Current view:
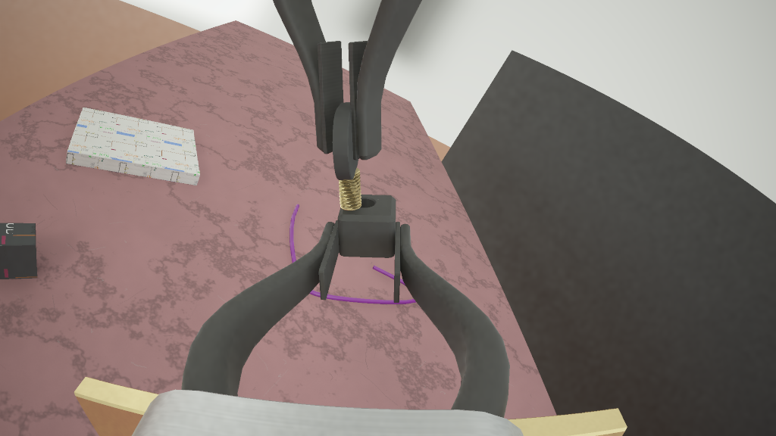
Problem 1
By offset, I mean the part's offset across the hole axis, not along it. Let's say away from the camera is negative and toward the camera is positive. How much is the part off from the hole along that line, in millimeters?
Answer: +6 mm
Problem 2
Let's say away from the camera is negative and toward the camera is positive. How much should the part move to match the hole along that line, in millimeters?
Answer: -6 mm
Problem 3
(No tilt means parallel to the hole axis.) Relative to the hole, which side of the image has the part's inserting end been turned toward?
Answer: Right
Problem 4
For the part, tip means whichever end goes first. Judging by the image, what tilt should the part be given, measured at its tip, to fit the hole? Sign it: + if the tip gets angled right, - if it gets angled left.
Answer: -2°
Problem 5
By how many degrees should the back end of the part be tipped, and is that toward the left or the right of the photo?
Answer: 2°, toward the right.
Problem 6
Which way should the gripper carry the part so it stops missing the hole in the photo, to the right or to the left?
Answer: It should carry it to the right.
